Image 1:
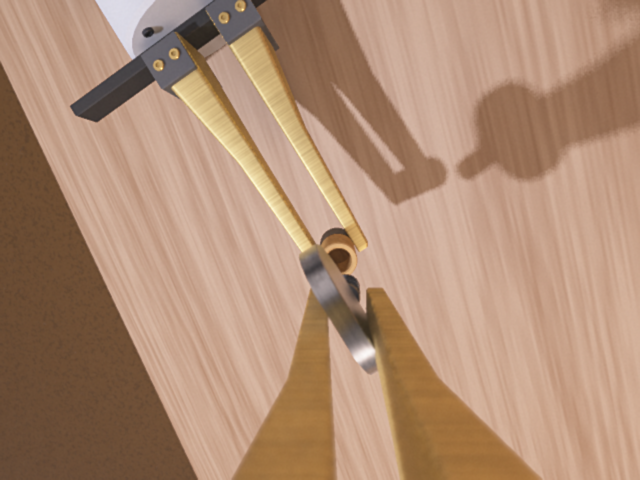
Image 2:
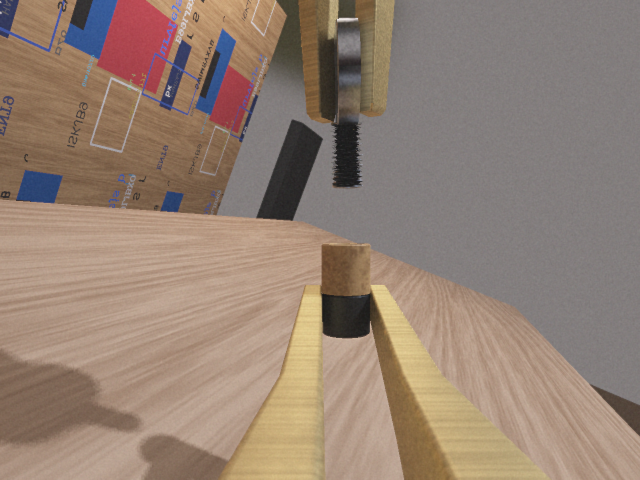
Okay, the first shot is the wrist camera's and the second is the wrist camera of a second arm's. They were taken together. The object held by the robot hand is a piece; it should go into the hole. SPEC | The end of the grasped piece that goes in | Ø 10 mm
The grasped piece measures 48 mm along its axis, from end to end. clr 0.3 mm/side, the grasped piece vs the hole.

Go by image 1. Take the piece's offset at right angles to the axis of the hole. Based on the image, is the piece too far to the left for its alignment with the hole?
No
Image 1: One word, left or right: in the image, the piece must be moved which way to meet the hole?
left
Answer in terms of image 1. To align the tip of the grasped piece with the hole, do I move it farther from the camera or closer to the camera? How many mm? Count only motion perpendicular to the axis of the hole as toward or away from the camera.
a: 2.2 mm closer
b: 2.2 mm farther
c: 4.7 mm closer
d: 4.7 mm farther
c
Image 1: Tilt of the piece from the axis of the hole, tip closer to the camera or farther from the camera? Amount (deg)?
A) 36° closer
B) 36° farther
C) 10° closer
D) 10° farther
D
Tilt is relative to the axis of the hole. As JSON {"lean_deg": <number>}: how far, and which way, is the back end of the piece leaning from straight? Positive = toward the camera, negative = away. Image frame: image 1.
{"lean_deg": 10}
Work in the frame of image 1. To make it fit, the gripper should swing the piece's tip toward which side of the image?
Left
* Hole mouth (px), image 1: (338,261)
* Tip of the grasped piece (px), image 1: (346,286)
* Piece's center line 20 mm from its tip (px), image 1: (345,298)
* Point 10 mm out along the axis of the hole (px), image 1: (339,268)
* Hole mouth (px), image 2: (346,243)
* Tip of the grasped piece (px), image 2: (347,187)
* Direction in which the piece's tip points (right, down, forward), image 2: [0.03, 0.98, 0.20]
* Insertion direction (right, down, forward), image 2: [0.00, 1.00, 0.02]
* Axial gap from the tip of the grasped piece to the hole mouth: 17.6 mm
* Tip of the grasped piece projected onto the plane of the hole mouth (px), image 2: (347,243)
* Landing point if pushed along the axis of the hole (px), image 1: (344,271)
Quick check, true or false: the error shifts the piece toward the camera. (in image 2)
False
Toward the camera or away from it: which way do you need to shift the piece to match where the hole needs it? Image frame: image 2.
Toward
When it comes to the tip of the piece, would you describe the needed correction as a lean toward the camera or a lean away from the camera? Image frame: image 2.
Toward
